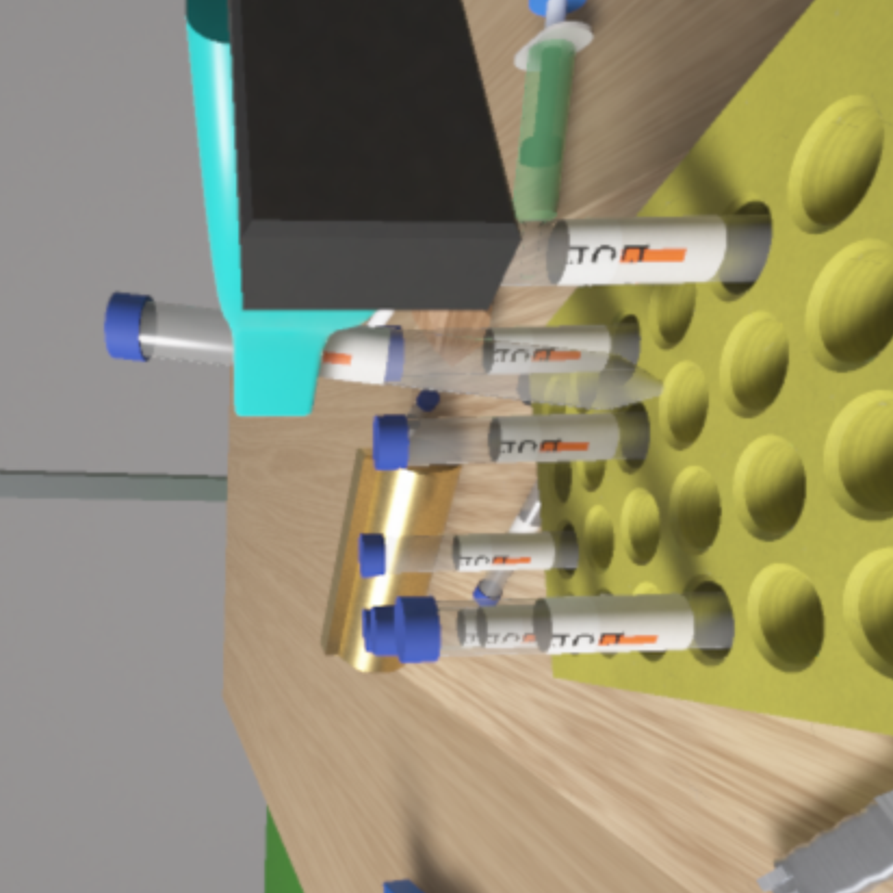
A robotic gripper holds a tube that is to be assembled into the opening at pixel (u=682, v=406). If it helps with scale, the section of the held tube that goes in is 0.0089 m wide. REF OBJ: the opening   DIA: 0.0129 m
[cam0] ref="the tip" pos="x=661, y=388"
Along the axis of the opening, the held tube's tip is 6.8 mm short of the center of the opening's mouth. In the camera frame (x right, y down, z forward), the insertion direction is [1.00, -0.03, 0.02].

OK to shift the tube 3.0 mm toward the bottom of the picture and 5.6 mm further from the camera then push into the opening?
Not yet. Tilt the tube's rear end 8° toward the bottom of the picture and 5° nearer to the camera, pivoting on its tip. Then make that move, and push it straight in.

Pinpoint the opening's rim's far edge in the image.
x=661, y=406

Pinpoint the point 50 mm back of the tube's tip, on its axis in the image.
x=351, y=352

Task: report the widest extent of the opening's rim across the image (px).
77 px

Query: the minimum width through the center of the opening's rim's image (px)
42 px

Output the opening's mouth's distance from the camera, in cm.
13.7 cm

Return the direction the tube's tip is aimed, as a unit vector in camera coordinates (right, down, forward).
[0.99, 0.13, -0.05]

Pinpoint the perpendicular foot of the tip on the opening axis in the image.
x=642, y=407

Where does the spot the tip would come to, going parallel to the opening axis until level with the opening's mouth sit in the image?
x=702, y=387
